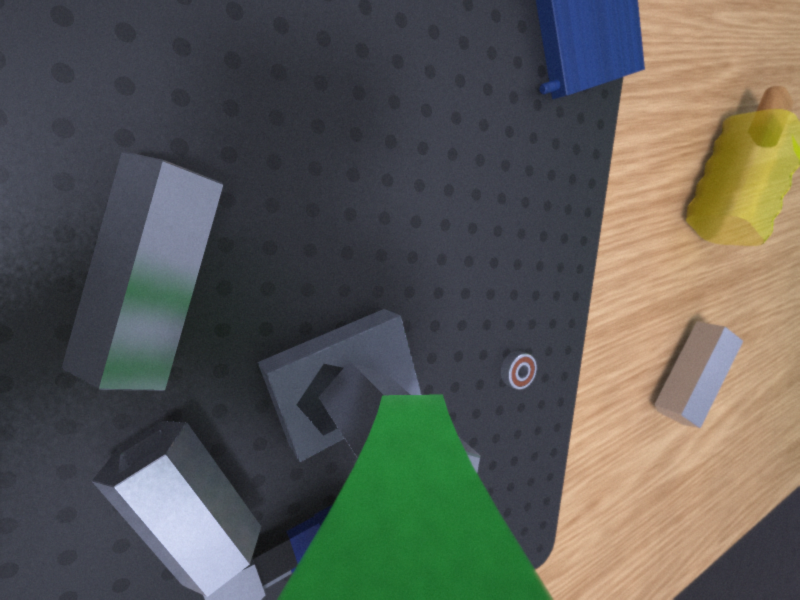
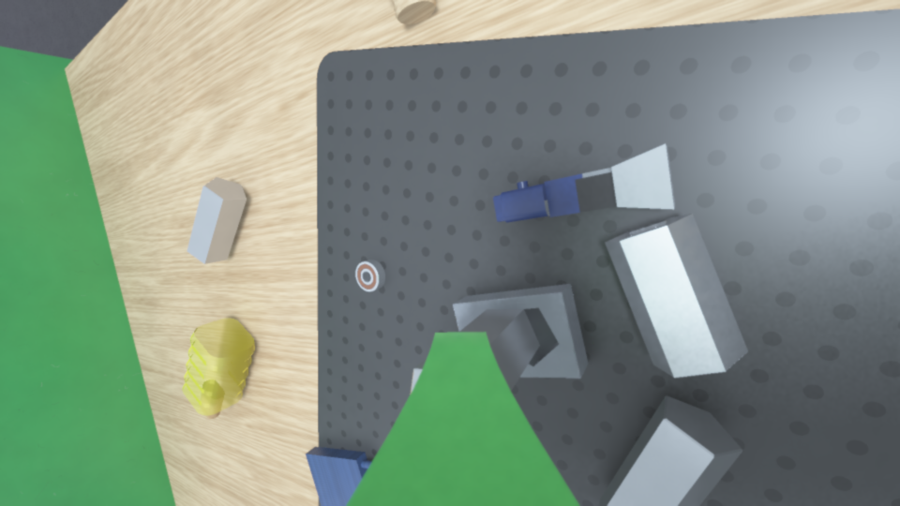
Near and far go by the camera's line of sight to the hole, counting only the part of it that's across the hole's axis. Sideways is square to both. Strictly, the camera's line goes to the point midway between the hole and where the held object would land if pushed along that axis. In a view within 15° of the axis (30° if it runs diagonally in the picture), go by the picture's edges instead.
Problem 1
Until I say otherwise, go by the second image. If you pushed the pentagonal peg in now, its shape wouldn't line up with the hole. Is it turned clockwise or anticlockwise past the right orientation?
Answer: It's turned clockwise past it.
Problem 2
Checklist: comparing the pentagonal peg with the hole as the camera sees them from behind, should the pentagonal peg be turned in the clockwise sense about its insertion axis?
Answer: No
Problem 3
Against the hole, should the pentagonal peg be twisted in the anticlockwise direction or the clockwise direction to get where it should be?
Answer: anticlockwise
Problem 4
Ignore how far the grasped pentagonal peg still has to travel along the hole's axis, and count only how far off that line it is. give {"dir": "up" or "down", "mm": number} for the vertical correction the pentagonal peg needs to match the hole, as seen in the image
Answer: {"dir": "down", "mm": 6}
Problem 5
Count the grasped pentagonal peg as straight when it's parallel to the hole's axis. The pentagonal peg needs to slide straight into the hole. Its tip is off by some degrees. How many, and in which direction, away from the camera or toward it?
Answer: 3.9 degrees, away from the camera.
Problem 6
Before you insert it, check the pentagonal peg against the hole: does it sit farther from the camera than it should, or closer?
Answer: Farther
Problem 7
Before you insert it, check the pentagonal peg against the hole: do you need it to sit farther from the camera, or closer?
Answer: Closer
